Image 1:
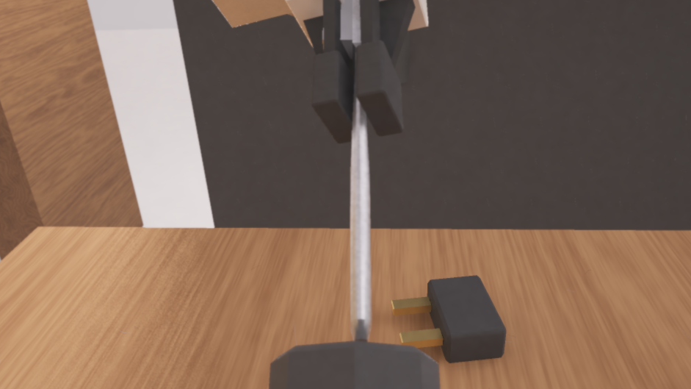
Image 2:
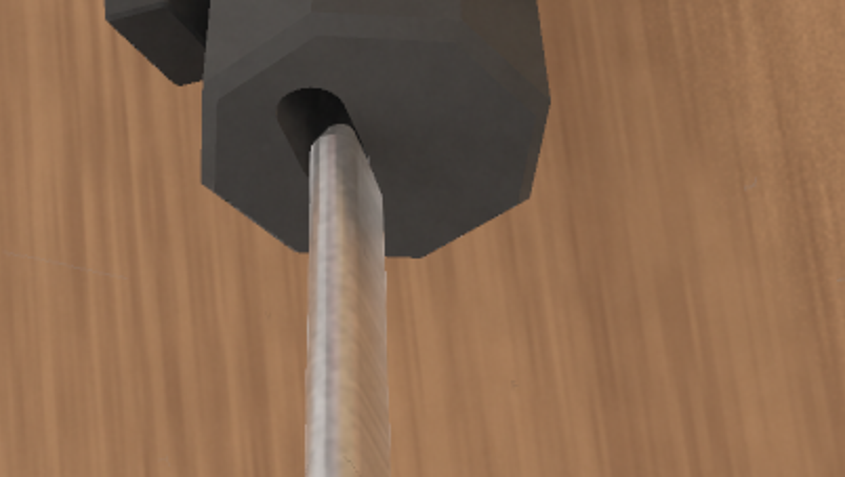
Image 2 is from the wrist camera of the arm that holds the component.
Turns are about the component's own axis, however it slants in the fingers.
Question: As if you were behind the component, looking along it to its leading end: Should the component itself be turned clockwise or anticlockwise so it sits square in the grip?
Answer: Clockwise
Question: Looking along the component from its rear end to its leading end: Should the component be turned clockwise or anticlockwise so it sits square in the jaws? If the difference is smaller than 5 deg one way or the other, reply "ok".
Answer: Clockwise
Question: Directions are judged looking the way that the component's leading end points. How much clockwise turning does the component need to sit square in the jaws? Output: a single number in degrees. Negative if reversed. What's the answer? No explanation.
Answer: 18.5
